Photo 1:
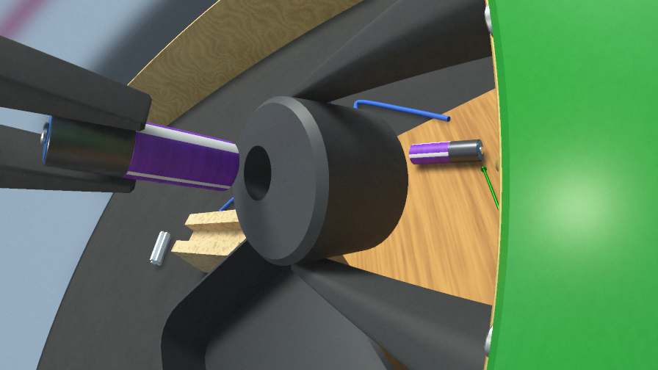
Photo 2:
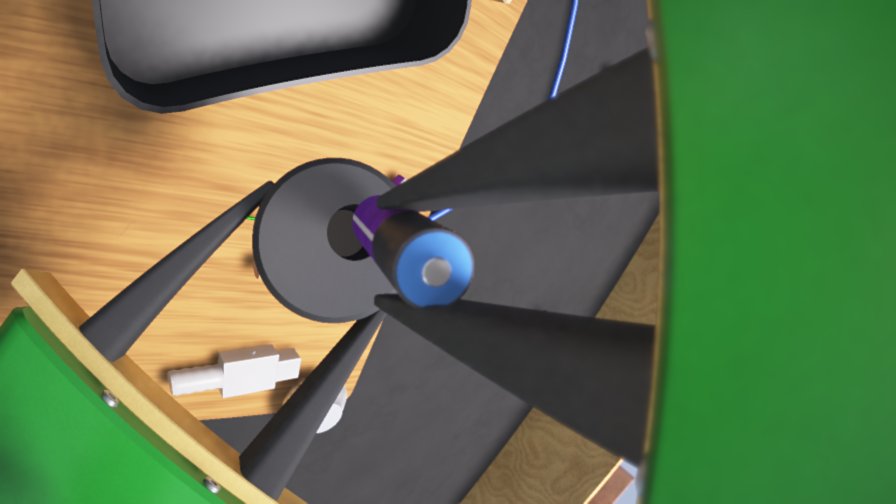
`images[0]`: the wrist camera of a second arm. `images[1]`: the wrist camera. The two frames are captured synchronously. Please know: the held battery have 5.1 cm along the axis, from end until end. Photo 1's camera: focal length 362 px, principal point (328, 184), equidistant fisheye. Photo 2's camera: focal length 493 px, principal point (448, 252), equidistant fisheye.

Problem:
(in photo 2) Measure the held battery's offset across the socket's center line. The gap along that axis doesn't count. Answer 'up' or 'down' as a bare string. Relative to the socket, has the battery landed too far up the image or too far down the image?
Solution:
up
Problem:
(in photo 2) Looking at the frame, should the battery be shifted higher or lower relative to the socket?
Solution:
Lower
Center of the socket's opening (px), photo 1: (256, 173)
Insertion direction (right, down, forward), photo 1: [0.75, -0.02, 0.66]
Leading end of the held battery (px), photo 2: (379, 221)
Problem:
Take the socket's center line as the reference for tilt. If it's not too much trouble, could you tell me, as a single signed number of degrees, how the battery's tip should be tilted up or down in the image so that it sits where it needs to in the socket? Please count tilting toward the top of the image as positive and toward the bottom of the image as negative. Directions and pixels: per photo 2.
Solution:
-11°
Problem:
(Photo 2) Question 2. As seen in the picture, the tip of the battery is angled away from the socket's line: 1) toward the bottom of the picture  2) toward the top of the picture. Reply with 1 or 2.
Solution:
2
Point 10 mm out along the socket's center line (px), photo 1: (224, 173)
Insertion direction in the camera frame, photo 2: [-0.31, -0.03, 0.95]
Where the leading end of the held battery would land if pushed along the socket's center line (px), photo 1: (246, 166)
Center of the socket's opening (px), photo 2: (355, 232)
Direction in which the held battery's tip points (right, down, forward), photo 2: [-0.32, -0.22, 0.92]
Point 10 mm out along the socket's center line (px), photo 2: (360, 232)
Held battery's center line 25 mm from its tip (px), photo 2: (400, 240)
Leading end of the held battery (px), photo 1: (226, 166)
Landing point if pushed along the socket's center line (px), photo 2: (375, 222)
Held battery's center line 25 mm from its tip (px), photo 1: (144, 151)
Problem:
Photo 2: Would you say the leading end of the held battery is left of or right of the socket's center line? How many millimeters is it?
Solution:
6 mm right
